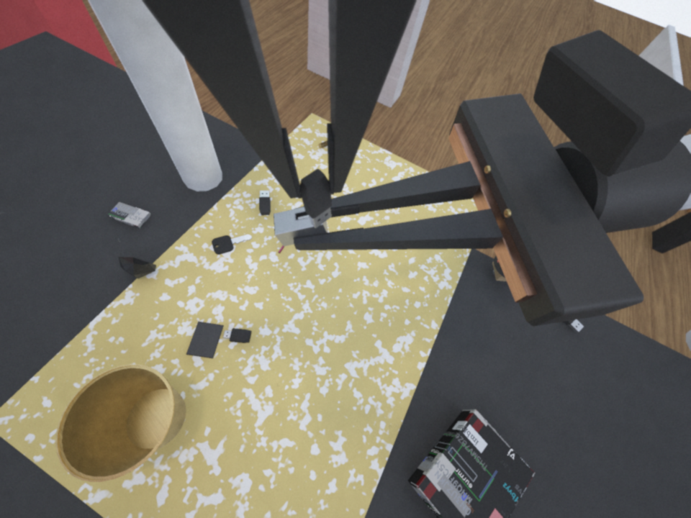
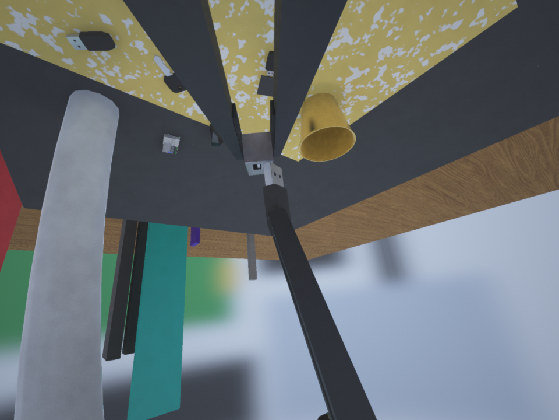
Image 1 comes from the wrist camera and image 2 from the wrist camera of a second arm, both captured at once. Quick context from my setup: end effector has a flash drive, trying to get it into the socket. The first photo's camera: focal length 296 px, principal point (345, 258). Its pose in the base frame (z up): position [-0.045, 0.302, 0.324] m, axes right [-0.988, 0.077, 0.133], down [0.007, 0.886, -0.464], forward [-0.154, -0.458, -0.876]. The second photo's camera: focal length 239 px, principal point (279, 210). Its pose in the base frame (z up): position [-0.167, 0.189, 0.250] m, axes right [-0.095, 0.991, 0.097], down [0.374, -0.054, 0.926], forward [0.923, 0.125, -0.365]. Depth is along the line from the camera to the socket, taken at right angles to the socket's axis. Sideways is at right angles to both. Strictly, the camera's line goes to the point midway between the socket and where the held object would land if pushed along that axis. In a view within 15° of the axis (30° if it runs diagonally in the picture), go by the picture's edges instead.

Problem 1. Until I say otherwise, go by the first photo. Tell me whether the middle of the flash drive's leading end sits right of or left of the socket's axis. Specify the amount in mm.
Right, 7.0 mm

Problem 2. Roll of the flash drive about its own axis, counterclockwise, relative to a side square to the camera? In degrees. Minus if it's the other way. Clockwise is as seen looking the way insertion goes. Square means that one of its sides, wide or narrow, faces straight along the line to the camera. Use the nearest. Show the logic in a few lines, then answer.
Across its leading end, its midline runs from (313, 226) to (329, 214)
Square to the camera, that would run from (311, 222) to (331, 218)
So it's rolled about 28° counterclockwise
So: 28

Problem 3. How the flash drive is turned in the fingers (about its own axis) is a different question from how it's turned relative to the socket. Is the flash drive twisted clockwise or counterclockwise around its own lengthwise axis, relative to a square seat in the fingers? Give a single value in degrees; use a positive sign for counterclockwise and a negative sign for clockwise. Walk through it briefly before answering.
Across its leading end, its midline runs from (313, 226) to (329, 214)
Square in the fingers, that would run from (311, 221) to (331, 218)
So it's rolled about 31° counterclockwise
So: 31

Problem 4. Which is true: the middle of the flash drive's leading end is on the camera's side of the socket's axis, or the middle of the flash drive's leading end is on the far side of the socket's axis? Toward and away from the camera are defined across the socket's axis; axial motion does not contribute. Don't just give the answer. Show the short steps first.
The first photo: leading end at (321, 220), socket at (305, 214)
The second photo: leading end at (272, 166), socket at (257, 167)
Let g be the gap along the axis, d the offset away from the first photo's camera, and s the offset to the right in the first photo
s ≈ 7.0 mm
In the first photo it looks -7.1 mm out along the axis: 0.59 g + 0.8 d - 0.03 s = -7.1
In the second photo it looks 0.3 mm out along the axis: 0.97 g + 0.07 d - 0.24 s = 0.3
Solving: g = 2.8 mm, d = -10.7 mm
So: Camera's side

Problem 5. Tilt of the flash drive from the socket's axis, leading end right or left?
Left

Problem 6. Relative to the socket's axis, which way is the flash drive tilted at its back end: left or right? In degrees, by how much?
Right, 7 degrees

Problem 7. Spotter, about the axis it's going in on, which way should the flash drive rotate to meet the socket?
Clockwise
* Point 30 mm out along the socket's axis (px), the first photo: (288, 183)
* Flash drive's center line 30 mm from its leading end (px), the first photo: (314, 187)
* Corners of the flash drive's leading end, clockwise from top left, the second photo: (262, 164), (270, 161), (281, 168), (274, 170)
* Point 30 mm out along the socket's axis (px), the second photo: (262, 219)
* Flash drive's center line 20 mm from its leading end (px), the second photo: (276, 202)
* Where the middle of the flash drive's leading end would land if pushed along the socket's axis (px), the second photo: (272, 160)
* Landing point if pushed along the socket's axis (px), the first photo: (322, 222)
